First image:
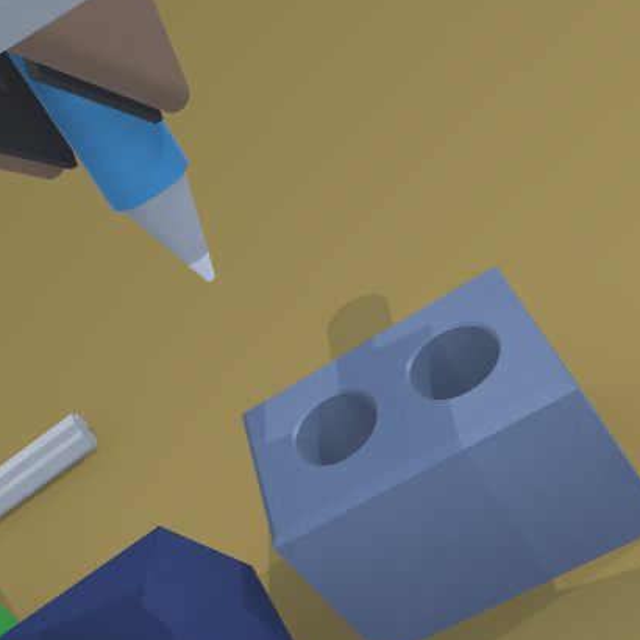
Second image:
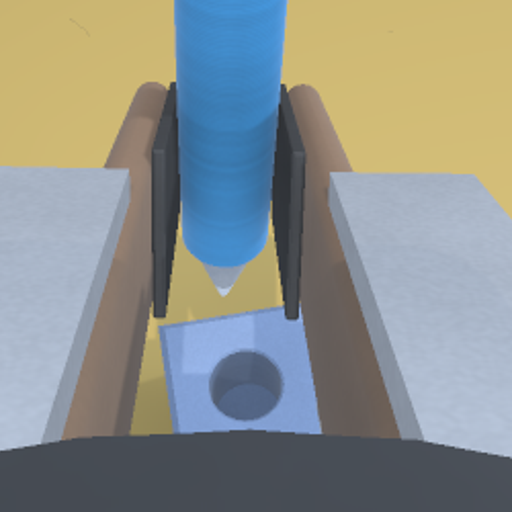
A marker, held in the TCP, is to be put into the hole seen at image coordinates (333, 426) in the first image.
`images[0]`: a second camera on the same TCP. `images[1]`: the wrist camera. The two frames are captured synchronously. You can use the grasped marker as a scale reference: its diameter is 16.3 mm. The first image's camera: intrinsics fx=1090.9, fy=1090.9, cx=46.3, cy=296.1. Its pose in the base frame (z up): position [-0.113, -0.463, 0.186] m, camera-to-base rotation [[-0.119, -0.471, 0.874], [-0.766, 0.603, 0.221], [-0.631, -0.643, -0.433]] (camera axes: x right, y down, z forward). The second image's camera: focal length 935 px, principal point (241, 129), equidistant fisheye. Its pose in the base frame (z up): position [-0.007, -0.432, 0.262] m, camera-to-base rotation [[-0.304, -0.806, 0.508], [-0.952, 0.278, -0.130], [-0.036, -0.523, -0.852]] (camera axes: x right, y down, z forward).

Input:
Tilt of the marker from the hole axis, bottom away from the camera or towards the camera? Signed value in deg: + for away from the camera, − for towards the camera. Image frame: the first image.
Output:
-8

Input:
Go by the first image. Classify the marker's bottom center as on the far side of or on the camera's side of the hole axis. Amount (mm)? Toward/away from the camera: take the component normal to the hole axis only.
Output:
9.9 mm to the far side

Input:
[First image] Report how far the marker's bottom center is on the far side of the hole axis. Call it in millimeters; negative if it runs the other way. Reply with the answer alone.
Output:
+9.9

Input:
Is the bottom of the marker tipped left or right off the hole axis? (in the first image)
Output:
left

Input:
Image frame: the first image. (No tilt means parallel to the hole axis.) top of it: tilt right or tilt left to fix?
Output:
left
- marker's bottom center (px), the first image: (211, 279)
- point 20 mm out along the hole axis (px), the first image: (278, 363)
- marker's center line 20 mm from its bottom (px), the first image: (156, 194)
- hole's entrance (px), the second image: (245, 384)
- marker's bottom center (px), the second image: (223, 292)
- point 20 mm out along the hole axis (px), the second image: (242, 360)
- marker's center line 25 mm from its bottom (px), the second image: (225, 222)
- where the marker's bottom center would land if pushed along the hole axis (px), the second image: (231, 348)
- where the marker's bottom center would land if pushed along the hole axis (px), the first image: (315, 399)
